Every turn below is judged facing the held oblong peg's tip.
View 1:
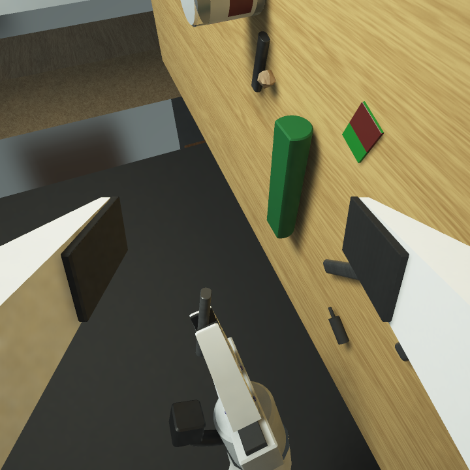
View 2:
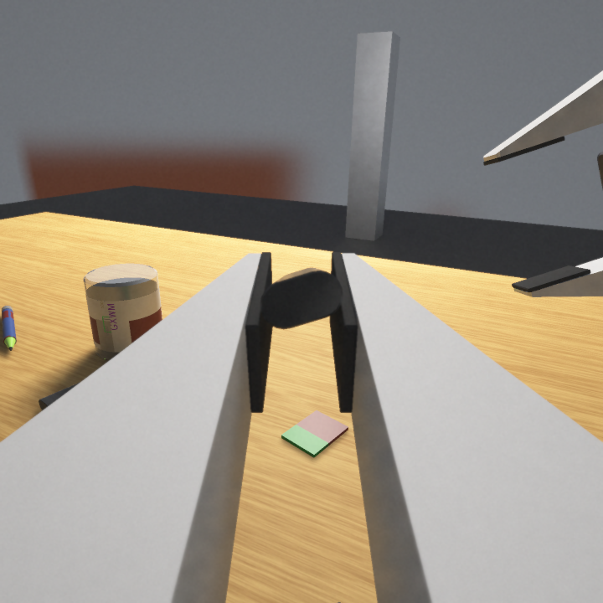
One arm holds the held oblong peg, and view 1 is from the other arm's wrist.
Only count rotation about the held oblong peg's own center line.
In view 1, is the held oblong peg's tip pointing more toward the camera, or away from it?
toward
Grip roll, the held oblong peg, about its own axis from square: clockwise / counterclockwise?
clockwise
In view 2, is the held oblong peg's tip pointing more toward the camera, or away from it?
away
